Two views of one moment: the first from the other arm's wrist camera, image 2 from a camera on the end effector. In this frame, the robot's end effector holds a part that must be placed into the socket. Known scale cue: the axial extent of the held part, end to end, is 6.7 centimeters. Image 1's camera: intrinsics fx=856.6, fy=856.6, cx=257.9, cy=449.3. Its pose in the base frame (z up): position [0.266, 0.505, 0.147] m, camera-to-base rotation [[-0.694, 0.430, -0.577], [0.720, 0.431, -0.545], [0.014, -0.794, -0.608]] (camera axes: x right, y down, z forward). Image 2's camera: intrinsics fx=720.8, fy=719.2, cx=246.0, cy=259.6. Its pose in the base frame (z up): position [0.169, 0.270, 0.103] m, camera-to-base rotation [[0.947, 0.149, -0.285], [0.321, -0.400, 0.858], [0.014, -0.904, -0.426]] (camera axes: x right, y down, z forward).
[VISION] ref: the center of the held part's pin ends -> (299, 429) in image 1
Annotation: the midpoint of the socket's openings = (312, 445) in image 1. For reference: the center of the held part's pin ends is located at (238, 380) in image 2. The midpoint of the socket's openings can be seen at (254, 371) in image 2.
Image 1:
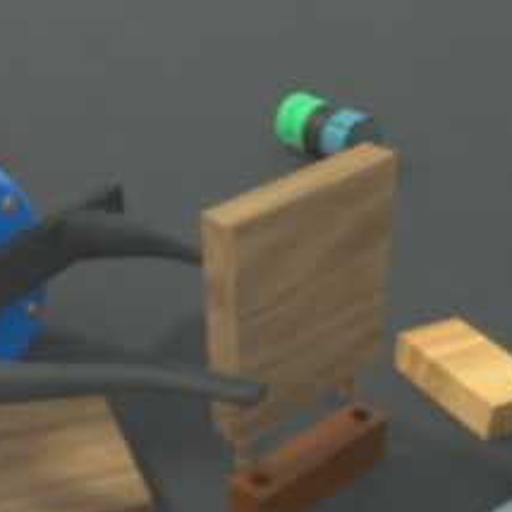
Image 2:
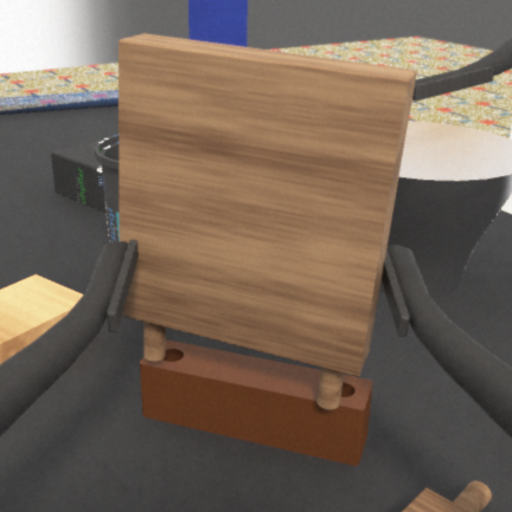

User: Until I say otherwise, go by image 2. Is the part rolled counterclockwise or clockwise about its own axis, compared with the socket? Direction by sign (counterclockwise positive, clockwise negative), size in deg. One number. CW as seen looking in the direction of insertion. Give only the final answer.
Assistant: -1
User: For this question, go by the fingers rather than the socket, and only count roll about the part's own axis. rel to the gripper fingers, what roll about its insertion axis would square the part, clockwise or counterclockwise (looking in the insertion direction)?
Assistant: counterclockwise
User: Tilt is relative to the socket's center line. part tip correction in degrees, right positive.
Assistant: 3
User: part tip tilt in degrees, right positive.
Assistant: -3
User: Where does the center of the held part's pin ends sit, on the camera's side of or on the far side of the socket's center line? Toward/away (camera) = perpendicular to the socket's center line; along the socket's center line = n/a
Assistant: Camera's side
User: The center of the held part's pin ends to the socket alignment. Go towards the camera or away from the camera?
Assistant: Away
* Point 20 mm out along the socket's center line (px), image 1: (317, 380)
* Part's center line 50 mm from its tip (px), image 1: (303, 254)
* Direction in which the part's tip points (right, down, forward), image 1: [0.02, 0.76, 0.65]
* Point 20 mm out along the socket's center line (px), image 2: (256, 290)
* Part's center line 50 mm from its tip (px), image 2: (256, 151)
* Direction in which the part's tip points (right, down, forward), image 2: [-0.07, 0.90, 0.43]
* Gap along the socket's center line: 1.3 mm
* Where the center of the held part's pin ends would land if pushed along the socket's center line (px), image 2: (237, 385)
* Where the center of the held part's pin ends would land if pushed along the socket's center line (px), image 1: (299, 433)
